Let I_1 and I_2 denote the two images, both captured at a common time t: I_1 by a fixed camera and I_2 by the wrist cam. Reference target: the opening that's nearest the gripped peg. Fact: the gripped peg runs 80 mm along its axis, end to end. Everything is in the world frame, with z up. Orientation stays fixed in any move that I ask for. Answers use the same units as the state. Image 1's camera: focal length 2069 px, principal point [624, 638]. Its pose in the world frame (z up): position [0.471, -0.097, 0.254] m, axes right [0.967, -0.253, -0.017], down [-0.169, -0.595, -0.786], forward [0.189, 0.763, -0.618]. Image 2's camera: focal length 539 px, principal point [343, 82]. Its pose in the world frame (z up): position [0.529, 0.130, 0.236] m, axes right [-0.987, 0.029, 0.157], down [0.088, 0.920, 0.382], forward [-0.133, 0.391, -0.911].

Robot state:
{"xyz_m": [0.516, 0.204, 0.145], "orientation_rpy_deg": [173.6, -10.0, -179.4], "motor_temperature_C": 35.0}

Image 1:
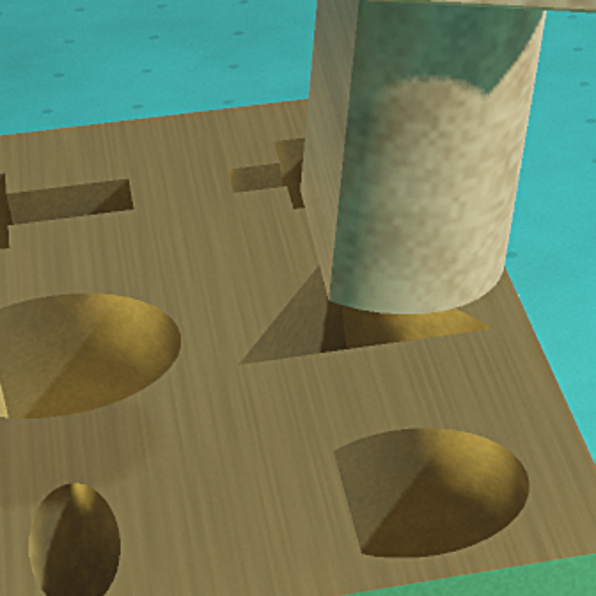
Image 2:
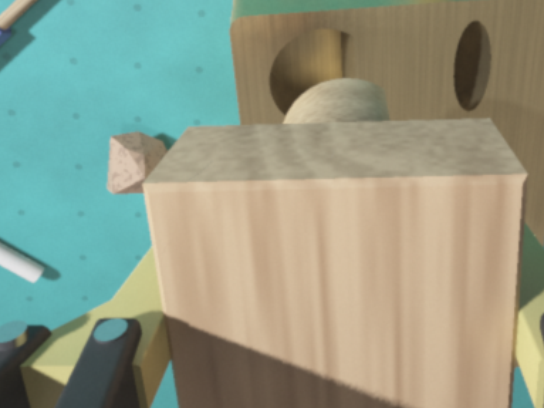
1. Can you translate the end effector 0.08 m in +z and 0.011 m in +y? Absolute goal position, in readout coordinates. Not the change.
[0.516, 0.215, 0.225]

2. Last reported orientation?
[173.6, -10.0, -179.4]
